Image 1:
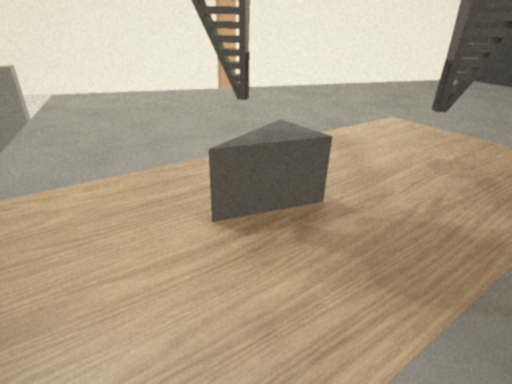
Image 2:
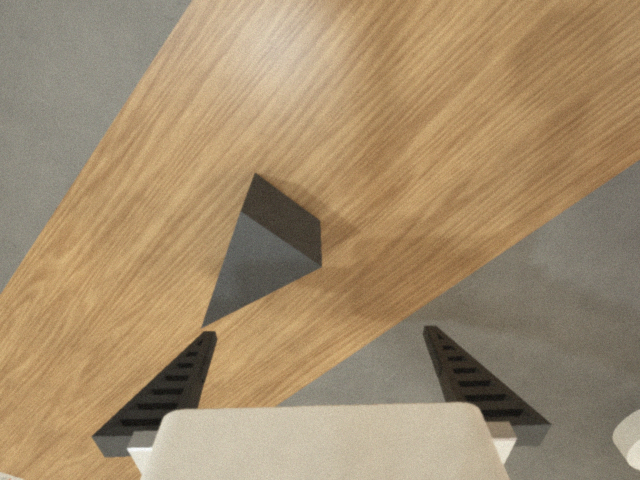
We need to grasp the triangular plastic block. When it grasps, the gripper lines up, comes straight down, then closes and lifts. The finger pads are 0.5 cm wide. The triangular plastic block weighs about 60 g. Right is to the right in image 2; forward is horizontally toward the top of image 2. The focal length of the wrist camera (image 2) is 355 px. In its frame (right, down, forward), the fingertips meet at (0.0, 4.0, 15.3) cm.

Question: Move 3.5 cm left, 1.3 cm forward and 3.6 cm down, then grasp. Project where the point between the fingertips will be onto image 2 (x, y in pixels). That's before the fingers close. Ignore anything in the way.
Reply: (247, 259)

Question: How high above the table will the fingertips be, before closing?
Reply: 2.9 cm

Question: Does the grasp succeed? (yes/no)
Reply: yes
